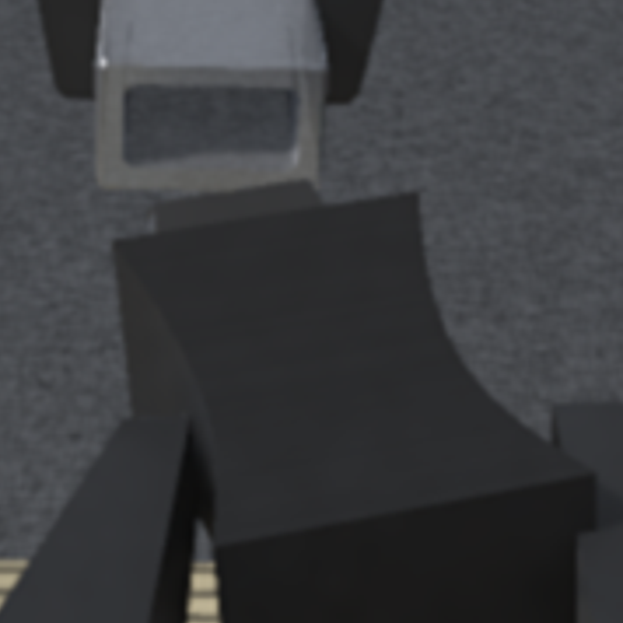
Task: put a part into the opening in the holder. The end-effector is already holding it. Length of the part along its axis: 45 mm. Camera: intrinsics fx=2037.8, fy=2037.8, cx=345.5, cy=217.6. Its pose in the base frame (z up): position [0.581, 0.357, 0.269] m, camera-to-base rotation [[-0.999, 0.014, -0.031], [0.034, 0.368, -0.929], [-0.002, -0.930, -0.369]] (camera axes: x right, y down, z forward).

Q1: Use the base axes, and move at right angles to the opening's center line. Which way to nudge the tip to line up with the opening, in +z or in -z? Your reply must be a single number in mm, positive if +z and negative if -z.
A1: 1

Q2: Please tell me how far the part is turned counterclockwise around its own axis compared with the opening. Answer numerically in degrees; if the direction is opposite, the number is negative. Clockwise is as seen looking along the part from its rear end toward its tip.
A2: 5.8

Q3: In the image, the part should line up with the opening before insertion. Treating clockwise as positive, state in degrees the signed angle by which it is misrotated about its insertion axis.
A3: -5.8°

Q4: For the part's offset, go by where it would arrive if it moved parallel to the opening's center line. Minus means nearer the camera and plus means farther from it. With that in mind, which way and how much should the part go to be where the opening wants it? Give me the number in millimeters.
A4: -1 mm

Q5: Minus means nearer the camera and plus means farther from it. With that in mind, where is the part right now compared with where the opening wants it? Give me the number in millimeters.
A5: +1 mm

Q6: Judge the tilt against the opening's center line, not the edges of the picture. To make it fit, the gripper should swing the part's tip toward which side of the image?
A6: Right

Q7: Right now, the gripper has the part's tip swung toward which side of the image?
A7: Left

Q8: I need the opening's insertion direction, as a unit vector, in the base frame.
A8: [0.04, -1.00, 0.09]

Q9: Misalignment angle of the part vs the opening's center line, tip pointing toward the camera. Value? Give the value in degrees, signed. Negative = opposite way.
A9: 1.2

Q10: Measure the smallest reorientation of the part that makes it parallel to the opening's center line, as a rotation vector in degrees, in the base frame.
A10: [1, -1, -10]

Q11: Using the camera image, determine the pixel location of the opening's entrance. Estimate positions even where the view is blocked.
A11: (211, 128)

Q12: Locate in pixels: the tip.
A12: (232, 221)

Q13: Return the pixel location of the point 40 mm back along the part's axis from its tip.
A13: (386, 571)

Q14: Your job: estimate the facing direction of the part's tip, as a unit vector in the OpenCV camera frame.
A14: [-0.25, -0.46, 0.85]

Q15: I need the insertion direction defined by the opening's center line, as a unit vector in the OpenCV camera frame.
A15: [-0.07, -0.45, 0.89]

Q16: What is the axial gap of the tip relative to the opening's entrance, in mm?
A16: 12 mm

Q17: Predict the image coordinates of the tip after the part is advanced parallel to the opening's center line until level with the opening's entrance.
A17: (228, 146)
